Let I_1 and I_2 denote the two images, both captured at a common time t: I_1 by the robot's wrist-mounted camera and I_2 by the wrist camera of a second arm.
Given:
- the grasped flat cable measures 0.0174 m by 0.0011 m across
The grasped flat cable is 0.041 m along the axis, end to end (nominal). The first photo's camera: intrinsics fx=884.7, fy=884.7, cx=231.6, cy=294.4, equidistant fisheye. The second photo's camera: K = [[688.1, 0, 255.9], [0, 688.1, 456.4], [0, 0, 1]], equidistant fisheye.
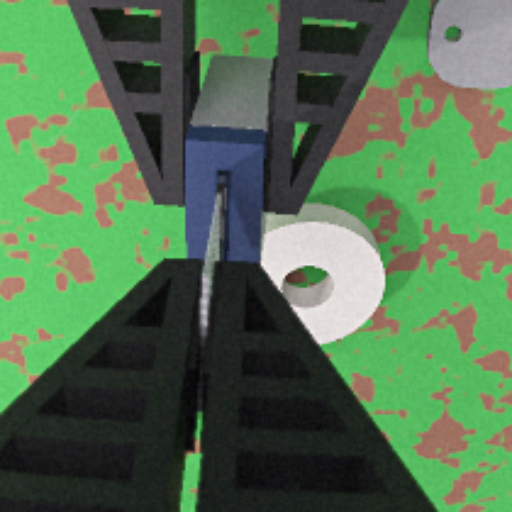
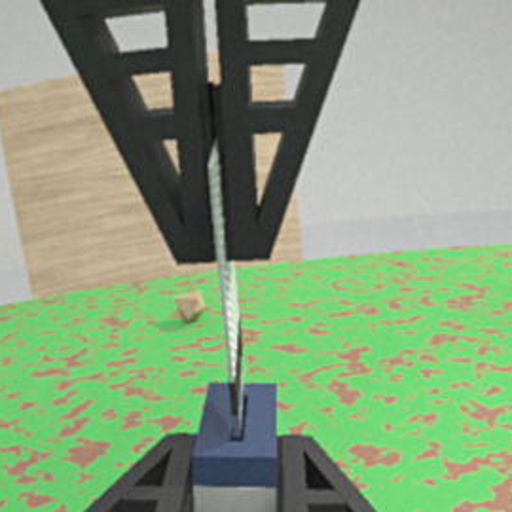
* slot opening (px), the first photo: (223, 220)
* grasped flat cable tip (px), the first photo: (220, 228)
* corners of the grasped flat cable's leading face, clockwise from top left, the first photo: (219, 175), (226, 175), (222, 279), (215, 279)
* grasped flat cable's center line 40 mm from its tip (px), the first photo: (203, 341)
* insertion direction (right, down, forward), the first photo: [0.10, -0.62, 0.78]
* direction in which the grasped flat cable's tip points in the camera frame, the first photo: [0.04, -0.39, 0.92]
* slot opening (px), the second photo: (239, 415)
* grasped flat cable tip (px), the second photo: (239, 399)
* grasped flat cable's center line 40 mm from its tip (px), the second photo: (217, 154)
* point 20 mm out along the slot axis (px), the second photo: (238, 293)
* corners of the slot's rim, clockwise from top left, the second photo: (235, 393), (247, 393), (242, 440), (229, 440)
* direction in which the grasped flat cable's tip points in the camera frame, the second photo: [0.06, 0.73, 0.68]
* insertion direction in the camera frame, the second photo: [-0.01, 0.88, 0.47]
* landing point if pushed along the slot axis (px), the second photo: (239, 416)
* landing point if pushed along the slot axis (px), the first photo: (222, 218)
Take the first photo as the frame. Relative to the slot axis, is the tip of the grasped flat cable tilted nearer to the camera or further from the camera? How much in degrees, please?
further, 16 deg
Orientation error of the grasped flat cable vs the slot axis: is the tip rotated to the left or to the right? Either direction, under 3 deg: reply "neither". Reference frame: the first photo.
neither
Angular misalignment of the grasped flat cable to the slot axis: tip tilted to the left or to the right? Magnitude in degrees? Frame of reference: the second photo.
right, 4 deg
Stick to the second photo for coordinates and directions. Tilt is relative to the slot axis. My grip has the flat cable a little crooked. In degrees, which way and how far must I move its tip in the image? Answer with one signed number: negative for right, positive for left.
4°
